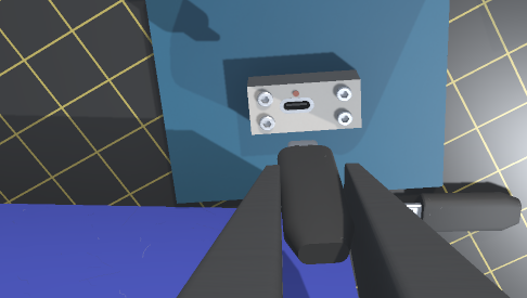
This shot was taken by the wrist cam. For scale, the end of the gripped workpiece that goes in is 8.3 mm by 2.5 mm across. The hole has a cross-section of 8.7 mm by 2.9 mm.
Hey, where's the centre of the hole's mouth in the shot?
[296, 105]

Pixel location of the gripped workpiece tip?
[302, 144]

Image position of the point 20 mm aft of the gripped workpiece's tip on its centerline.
[310, 185]

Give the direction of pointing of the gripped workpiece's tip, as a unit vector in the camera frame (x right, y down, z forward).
[-0.05, -0.30, 0.95]

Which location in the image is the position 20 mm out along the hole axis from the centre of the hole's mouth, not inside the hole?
[299, 134]

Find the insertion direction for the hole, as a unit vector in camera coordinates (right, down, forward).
[-0.01, -0.30, 0.96]

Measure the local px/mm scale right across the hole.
3.1

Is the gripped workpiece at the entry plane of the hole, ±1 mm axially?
no

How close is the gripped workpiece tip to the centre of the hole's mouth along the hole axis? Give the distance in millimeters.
22.2 mm

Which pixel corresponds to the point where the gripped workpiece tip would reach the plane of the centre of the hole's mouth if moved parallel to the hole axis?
[298, 110]

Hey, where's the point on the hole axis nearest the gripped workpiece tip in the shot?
[300, 138]

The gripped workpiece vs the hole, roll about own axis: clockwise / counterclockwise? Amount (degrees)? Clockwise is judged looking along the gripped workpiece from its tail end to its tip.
3° clockwise

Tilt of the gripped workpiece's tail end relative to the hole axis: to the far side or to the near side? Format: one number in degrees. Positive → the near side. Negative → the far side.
0

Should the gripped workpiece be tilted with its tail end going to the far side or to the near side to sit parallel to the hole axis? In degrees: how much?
0°

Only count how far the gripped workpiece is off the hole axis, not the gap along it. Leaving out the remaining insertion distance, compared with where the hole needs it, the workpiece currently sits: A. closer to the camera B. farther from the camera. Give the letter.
B

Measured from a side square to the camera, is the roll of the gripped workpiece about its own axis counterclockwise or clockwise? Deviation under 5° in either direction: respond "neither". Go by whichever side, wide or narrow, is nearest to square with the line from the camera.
clockwise
